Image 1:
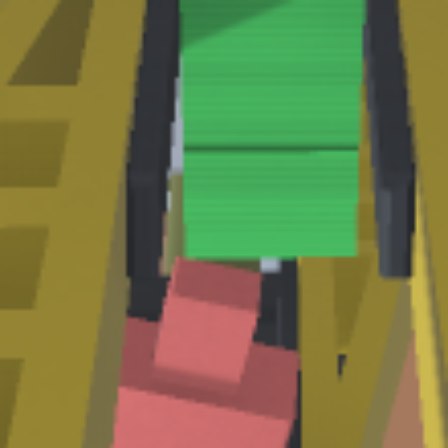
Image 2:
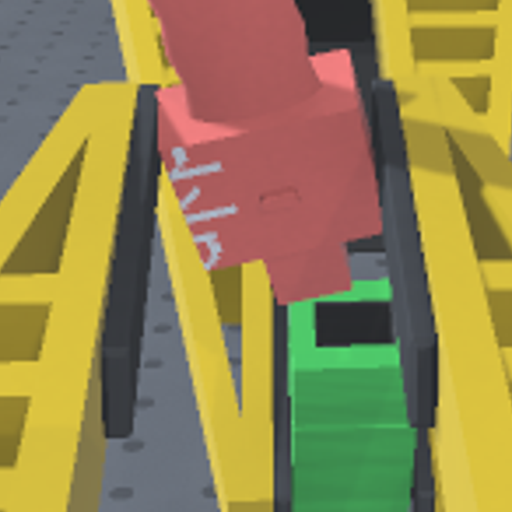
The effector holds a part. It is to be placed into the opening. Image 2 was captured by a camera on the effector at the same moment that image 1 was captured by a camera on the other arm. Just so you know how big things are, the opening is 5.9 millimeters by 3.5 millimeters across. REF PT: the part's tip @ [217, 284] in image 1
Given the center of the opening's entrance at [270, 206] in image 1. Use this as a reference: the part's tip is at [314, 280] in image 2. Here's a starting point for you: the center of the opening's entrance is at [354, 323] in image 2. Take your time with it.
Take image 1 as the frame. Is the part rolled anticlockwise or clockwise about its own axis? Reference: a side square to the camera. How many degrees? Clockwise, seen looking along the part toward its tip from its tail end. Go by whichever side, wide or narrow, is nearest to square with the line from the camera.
Clockwise, 6.4°
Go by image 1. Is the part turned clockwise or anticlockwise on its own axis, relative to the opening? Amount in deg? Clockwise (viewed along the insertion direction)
Anticlockwise, 4.4°
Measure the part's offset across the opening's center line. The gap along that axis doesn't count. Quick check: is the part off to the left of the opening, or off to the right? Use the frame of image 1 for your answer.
It's off to the left.
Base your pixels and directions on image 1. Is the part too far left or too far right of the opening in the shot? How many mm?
Left, 3.3 mm
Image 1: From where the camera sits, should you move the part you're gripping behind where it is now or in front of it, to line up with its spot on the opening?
In front
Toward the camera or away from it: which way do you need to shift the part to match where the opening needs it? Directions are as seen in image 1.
Toward
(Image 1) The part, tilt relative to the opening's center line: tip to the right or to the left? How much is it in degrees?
Right, 11.5°
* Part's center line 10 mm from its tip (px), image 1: [187, 395]
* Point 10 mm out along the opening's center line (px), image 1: [269, 323]
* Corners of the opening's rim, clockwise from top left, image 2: [315, 303], [391, 301], [394, 342], [317, 345]
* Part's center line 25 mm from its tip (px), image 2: [240, 54]
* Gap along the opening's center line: 8.5 mm
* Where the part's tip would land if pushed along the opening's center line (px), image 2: [313, 344]
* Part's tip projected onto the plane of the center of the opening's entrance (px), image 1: [216, 184]
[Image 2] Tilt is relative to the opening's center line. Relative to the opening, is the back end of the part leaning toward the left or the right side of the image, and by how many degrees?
Toward the left side, 11.6 degrees
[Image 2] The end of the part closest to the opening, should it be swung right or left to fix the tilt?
It should be swung left.
